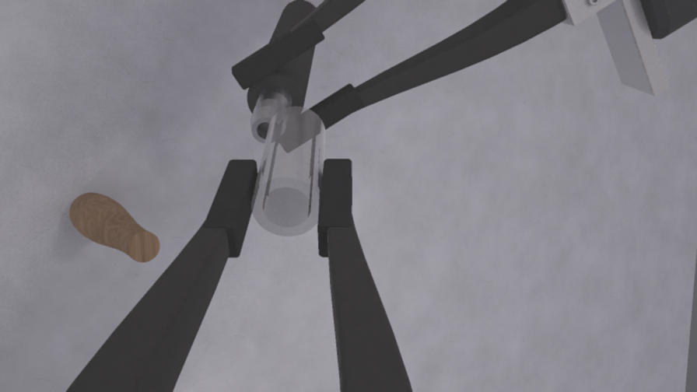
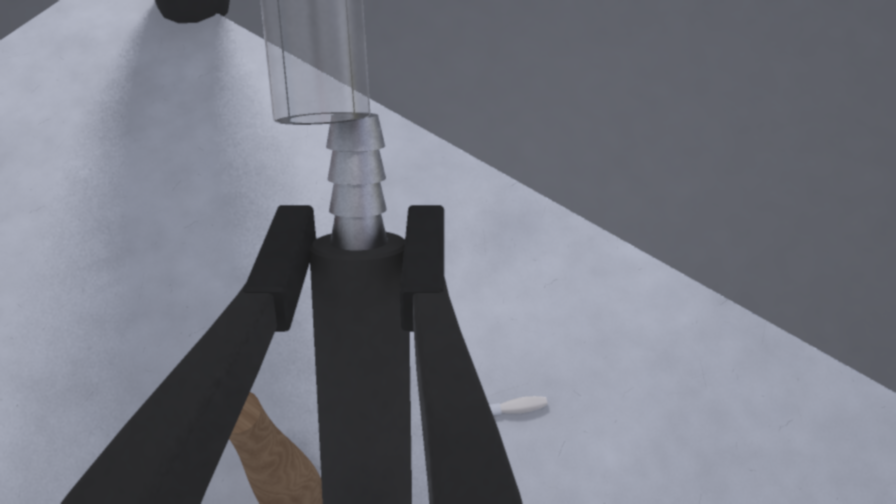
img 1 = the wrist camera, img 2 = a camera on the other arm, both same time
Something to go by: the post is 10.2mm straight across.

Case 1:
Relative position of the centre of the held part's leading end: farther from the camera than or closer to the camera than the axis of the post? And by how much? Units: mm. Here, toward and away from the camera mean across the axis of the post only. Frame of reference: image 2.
closer, 6.6 mm
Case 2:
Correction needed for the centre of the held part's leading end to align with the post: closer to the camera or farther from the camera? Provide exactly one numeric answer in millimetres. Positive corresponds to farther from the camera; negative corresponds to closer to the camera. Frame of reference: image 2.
+6.6
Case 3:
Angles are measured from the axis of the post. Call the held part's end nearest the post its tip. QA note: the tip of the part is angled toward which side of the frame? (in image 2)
Right
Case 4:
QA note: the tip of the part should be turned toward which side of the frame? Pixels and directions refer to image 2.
Left
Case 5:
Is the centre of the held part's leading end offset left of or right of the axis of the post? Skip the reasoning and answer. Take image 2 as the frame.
left
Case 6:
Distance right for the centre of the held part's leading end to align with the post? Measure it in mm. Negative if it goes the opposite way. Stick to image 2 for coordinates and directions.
+5.4
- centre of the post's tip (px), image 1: (265, 130)
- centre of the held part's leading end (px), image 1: (296, 132)
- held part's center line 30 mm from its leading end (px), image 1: (289, 189)
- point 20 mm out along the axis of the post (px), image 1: (255, 164)
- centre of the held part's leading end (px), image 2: (322, 118)
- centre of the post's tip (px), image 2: (354, 115)
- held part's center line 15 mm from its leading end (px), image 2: (313, 21)
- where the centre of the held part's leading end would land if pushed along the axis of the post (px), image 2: (322, 120)
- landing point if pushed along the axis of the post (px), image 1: (297, 131)
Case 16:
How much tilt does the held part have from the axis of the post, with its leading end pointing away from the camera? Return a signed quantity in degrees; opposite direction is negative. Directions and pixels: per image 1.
-1
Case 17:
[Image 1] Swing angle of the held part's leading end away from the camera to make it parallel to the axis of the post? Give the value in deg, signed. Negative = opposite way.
+1
